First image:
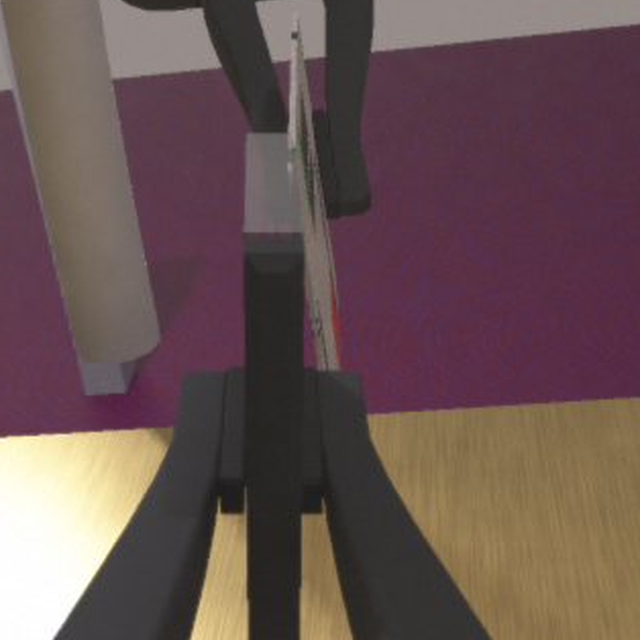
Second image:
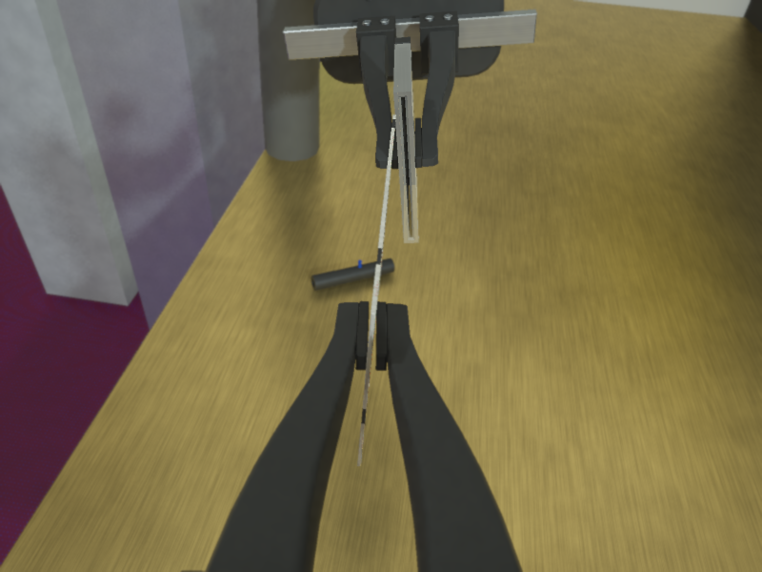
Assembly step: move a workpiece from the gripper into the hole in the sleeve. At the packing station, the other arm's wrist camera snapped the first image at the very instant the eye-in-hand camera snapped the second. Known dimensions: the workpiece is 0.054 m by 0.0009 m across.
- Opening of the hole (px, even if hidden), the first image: (269, 360)
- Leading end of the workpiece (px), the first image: (321, 366)
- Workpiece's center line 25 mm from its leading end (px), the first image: (319, 286)
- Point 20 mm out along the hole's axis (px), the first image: (268, 301)
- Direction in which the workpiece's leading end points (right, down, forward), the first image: [-0.01, 0.47, -0.88]
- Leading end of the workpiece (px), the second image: (387, 191)
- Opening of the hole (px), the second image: (407, 175)
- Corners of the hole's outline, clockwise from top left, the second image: (401, 101), (405, 101), (412, 236), (409, 236)
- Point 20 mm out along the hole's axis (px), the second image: (407, 212)
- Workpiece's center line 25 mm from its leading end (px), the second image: (382, 236)
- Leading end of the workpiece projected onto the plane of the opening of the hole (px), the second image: (387, 183)
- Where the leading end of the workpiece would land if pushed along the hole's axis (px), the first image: (322, 381)

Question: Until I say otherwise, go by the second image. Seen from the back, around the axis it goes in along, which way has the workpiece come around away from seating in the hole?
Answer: Clockwise

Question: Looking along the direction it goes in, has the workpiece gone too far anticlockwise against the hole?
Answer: No

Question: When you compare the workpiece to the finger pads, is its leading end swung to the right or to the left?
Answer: Right

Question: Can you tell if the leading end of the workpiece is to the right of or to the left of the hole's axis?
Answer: Left

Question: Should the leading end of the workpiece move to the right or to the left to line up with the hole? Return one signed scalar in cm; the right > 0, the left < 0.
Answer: 0.66

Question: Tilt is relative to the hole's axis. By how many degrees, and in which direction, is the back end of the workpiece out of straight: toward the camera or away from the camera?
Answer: 3°, toward the camera

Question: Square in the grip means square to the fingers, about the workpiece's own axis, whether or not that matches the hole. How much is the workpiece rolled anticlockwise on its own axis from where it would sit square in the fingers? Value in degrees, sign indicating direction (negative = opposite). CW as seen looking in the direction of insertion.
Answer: -3

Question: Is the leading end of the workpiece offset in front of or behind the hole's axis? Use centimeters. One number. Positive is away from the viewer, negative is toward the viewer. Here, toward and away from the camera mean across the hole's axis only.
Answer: 0.34

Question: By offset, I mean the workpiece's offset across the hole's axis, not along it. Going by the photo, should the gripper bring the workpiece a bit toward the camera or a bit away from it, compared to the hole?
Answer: A bit toward the camera, 3.4 mm.

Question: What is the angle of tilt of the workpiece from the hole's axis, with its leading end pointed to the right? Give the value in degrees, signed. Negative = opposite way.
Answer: 2

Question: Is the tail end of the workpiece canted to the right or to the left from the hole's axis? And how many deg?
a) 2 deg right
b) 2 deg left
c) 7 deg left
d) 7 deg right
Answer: b

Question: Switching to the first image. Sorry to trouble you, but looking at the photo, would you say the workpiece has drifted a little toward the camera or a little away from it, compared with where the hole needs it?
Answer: away
